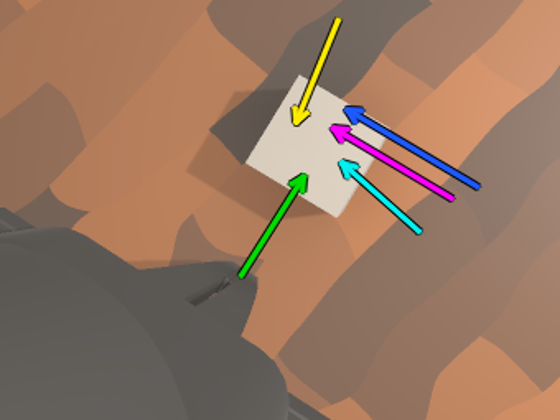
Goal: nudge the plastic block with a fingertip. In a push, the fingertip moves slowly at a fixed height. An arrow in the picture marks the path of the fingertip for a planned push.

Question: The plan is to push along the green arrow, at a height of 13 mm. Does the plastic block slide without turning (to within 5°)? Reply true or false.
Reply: true
